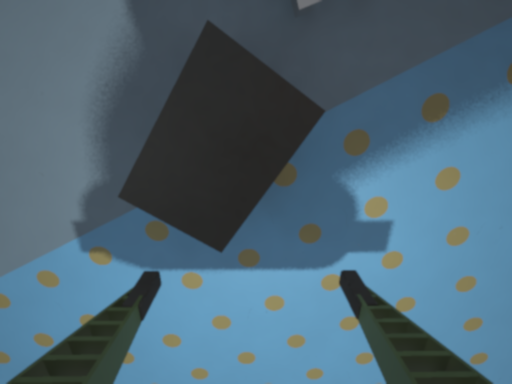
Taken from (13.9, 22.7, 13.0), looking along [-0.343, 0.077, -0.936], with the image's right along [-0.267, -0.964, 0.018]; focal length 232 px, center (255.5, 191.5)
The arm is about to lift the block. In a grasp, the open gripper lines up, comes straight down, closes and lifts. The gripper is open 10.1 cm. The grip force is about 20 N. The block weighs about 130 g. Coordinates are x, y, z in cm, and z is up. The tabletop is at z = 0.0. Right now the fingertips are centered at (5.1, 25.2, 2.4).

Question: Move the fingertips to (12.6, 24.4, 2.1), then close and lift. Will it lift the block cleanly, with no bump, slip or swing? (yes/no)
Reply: yes

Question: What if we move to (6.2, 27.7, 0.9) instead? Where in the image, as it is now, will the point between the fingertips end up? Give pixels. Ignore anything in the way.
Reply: (208, 256)

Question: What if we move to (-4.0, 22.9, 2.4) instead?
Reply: (319, 371)
